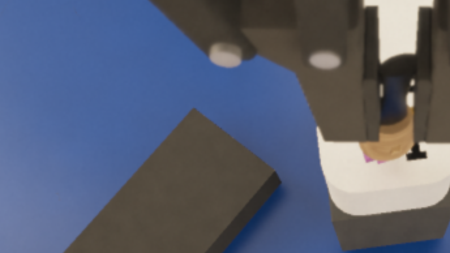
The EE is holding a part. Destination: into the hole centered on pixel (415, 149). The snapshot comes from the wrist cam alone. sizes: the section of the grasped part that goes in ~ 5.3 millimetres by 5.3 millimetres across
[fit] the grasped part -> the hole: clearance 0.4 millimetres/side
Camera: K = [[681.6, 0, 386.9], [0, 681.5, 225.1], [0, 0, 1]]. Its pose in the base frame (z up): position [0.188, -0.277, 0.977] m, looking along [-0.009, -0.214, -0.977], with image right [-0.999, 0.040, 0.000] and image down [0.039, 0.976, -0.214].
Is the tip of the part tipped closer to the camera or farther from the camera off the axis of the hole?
Farther
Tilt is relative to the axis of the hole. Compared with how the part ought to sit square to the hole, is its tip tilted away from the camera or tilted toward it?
Away from the camera
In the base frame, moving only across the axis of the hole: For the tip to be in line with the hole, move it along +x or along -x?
-x
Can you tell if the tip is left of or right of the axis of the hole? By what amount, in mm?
Left, 9 mm
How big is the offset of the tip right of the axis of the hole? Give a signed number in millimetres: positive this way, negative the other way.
-9
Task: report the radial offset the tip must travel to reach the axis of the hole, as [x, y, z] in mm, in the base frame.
[-8.9, -1.5, 0.0]
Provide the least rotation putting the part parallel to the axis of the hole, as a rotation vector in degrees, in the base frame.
[6, 2, 0]
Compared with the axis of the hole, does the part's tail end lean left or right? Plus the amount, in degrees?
Right, 3°
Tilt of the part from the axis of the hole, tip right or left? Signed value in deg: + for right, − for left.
-3
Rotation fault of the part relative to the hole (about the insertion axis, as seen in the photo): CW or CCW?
CCW
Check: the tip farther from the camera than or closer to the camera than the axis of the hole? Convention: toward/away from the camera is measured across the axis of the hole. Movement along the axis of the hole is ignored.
Closer
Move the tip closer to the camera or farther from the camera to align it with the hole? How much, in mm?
Farther, 2 mm
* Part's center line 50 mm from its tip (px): (394, 98)
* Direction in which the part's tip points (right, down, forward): [-0.05, 0.12, 0.99]
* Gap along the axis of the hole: 3 mm
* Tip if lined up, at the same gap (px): (416, 146)
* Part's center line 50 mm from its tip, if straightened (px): (382, 75)
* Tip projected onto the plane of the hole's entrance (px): (384, 156)
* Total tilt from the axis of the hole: 6°
